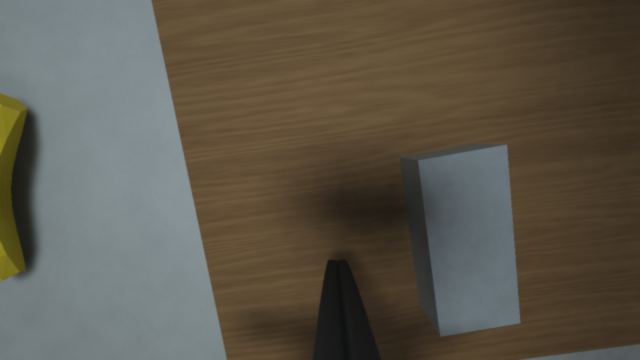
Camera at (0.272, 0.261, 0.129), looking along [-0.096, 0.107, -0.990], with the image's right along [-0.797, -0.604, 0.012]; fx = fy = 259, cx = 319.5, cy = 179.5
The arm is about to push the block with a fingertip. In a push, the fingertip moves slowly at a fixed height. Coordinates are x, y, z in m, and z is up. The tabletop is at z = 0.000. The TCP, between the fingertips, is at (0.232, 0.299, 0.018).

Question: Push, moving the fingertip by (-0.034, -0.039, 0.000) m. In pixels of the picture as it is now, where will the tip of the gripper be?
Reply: (449, 243)

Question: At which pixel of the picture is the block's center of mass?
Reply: (456, 235)

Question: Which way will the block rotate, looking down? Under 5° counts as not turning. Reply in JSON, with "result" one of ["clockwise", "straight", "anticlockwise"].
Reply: {"result": "straight"}

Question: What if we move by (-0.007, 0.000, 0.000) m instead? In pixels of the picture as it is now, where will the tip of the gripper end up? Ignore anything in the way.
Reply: (349, 273)

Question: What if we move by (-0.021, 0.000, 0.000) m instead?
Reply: (372, 290)

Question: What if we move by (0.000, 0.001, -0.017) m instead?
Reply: (333, 250)

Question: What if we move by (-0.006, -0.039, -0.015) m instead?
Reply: (390, 197)

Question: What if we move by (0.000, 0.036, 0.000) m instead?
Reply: (289, 322)
